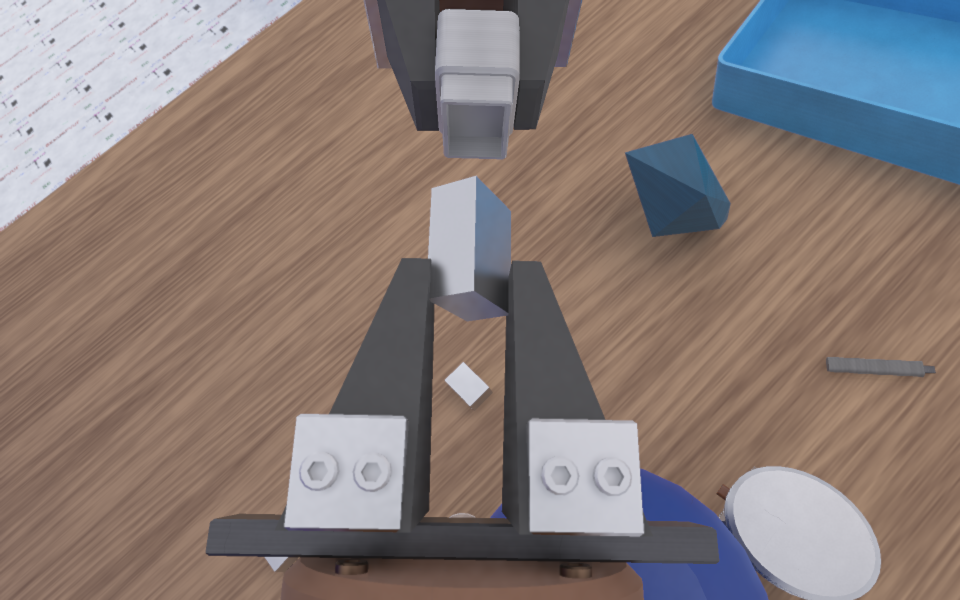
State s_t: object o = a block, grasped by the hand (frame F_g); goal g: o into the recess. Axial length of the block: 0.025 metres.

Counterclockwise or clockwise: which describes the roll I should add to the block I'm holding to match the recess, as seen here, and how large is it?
Clockwise, 30°.
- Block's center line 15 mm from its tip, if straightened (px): (471, 262)
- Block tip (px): (472, 199)
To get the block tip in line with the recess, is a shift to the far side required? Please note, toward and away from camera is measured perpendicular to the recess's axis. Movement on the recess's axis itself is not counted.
No
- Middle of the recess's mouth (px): (475, 132)
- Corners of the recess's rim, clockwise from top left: (446, 104), (506, 106), (501, 157), (448, 155)
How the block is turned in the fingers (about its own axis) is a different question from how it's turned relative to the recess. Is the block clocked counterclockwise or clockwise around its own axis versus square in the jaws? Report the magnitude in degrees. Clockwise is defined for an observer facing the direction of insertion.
Counterclockwise, 30°
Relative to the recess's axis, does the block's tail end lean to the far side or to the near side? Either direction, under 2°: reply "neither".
neither
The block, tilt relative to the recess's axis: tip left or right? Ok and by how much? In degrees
0°
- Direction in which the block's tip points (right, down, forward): [0.02, -0.94, 0.33]
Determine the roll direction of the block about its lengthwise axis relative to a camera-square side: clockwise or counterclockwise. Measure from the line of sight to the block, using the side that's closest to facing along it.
Counterclockwise
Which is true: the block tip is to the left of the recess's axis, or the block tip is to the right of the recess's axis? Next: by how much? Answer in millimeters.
Left, 0.3 mm
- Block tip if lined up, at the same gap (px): (474, 191)
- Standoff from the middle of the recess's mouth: 15.0 mm
